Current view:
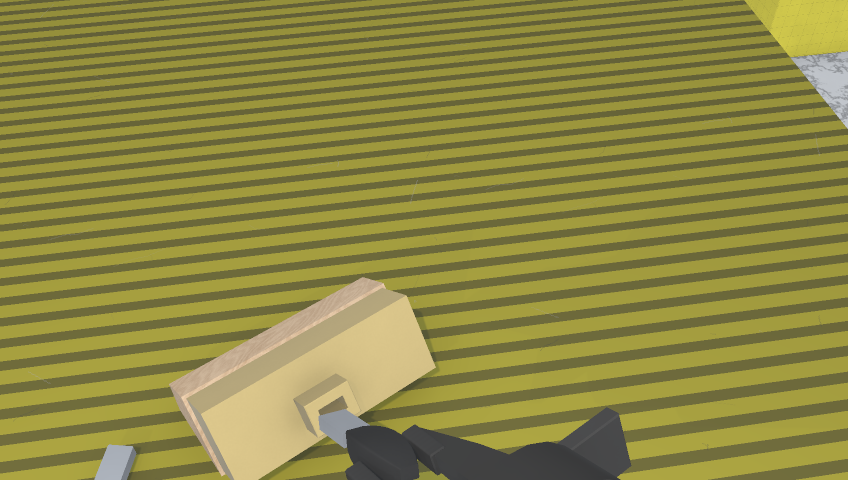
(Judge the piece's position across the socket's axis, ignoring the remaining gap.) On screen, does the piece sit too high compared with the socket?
Yes
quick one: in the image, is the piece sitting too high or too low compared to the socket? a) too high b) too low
a
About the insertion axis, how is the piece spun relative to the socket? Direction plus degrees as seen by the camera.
CW 18°
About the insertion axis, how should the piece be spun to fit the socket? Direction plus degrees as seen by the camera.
CCW 18°
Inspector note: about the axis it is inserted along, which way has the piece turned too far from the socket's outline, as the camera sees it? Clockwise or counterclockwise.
clockwise
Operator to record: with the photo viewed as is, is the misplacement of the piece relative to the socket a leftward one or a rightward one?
Leftward
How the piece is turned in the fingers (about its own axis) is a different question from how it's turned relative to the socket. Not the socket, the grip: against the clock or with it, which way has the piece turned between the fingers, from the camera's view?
with
